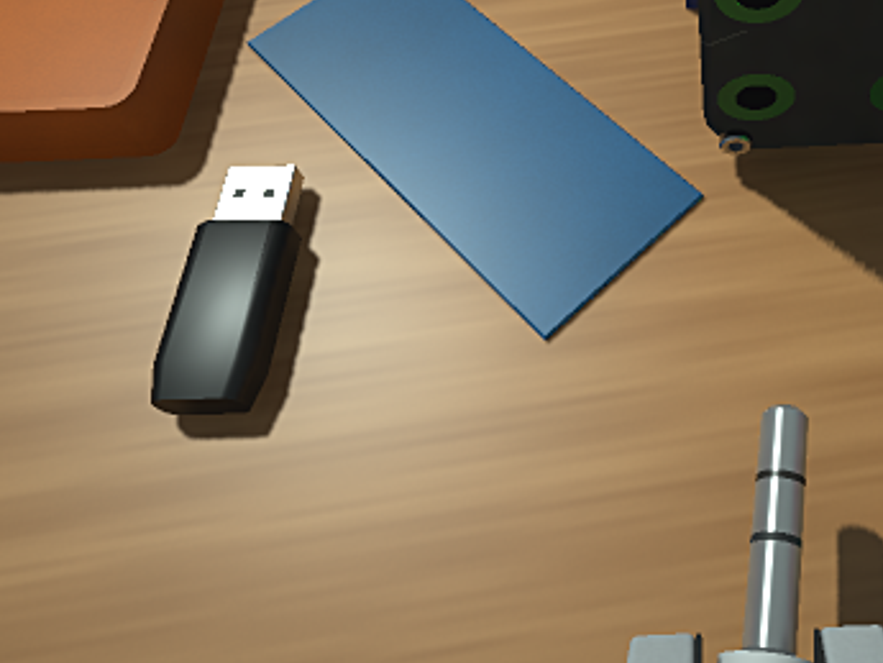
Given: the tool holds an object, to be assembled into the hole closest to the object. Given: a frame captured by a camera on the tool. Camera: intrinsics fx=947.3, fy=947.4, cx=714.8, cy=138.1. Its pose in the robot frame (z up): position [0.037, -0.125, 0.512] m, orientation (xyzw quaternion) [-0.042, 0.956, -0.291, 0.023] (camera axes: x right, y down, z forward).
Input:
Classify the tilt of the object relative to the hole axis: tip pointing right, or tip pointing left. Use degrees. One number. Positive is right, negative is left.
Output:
8

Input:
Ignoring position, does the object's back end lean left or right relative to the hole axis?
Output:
left

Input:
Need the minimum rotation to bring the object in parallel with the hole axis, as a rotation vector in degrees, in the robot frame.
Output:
[-4, -1, 9]

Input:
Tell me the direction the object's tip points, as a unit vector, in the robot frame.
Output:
[-0.02, -1.00, -0.08]

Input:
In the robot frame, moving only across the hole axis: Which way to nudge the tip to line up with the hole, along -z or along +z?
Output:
-z

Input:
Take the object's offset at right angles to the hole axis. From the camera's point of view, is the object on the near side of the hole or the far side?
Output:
The near side.

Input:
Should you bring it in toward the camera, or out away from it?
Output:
Out away from it

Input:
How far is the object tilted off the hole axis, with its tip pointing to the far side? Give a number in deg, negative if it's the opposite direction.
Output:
5

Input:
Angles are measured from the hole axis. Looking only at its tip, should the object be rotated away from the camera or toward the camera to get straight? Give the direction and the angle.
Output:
Toward the camera, 5°

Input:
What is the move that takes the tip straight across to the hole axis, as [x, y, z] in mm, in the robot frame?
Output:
[0.2, 0.0, -2.8]
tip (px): (785, 410)
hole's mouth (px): (756, 97)
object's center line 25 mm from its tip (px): (771, 614)
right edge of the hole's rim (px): (777, 95)
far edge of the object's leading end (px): (785, 417)
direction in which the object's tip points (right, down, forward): [0.11, -0.78, 0.61]
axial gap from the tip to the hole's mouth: 54 mm
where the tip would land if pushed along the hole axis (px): (757, 87)
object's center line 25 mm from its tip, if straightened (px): (803, 618)
